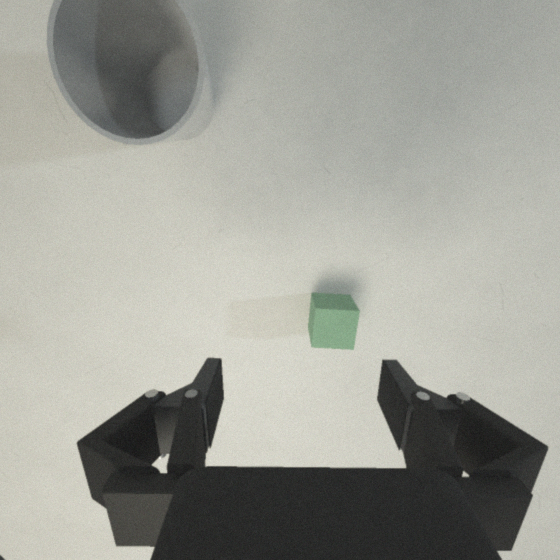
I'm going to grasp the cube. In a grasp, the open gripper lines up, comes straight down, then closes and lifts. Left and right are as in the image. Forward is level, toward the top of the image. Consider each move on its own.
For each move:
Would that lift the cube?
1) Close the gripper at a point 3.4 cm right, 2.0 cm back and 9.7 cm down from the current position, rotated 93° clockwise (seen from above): Yes
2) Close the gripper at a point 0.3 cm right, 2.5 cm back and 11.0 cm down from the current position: No
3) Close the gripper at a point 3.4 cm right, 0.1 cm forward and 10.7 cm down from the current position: Yes
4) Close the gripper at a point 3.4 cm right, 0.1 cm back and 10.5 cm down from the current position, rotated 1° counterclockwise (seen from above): Yes
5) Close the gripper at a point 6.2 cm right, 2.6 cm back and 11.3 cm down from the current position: No
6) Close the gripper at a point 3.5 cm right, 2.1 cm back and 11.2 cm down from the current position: Yes
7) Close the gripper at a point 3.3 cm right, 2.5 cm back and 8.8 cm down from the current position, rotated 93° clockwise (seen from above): No
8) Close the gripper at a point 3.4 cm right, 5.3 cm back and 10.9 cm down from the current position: No
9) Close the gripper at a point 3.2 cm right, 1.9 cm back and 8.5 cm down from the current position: No
